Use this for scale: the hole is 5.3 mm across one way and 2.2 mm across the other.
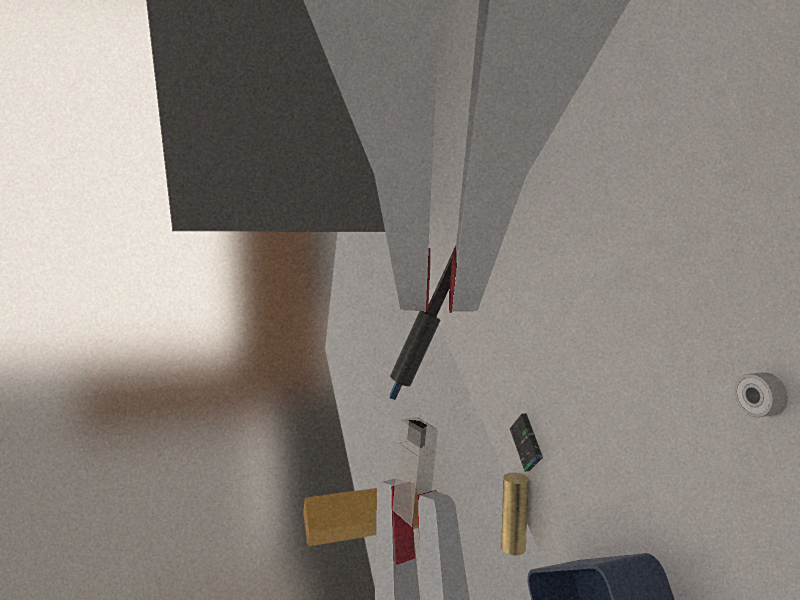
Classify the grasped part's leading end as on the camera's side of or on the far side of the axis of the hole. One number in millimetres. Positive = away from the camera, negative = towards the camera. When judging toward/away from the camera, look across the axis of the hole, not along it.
13
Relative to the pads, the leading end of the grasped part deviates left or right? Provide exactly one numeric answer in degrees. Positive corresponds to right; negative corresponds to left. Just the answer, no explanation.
-23.6
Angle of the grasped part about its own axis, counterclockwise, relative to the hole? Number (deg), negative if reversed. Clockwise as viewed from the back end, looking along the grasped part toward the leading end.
-35.2
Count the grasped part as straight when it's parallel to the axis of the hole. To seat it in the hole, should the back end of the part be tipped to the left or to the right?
left
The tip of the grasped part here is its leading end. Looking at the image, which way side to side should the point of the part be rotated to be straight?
Right
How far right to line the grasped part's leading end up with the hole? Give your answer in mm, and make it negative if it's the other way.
7
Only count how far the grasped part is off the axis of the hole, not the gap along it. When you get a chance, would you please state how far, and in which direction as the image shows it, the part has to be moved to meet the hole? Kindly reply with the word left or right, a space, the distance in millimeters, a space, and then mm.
right 7 mm
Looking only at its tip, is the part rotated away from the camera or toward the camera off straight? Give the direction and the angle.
Toward the camera, 6.1°
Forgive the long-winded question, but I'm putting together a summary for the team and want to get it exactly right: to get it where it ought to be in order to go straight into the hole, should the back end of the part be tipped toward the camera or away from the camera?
Toward
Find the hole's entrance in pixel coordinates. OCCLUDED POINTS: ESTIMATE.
(419, 423)
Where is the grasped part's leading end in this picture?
(392, 397)
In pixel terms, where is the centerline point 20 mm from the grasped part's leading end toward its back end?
(424, 327)
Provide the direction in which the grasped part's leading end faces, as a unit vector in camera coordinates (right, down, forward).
[-0.41, 0.91, 0.06]
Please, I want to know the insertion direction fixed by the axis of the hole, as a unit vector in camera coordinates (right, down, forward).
[-0.09, 0.98, 0.16]
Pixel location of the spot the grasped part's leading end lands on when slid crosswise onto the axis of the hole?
(419, 419)
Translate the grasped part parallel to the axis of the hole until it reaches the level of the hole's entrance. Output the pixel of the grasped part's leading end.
(392, 401)
